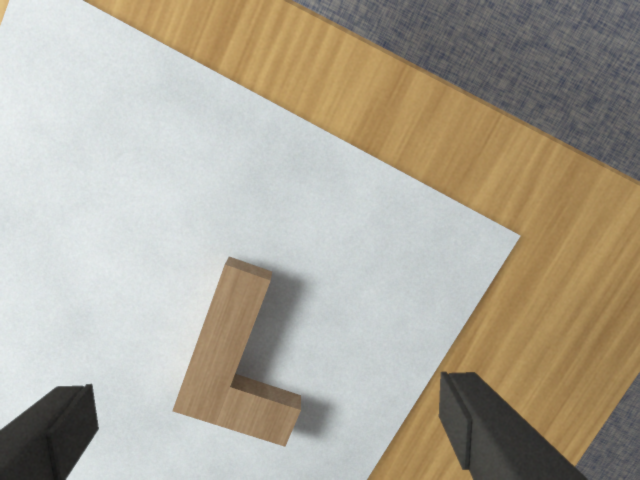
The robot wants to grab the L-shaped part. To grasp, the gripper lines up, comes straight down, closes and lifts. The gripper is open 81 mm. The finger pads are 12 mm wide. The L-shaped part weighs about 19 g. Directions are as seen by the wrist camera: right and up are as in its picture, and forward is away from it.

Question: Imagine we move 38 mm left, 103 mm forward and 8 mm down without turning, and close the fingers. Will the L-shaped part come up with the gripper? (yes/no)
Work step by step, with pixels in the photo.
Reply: Open fingertips: (113, 345) and (297, 339)
Their height above the table: 21 mm
Way in: clear.
Between the pads: nothing. They close 8 mm short of it.
Answer: no

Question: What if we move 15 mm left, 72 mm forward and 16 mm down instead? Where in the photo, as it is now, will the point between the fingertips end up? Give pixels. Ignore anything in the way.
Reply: (249, 382)

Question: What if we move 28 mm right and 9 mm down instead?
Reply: (386, 439)

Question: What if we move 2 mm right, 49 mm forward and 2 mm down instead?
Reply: (288, 358)

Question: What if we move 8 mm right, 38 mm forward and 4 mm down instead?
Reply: (308, 372)
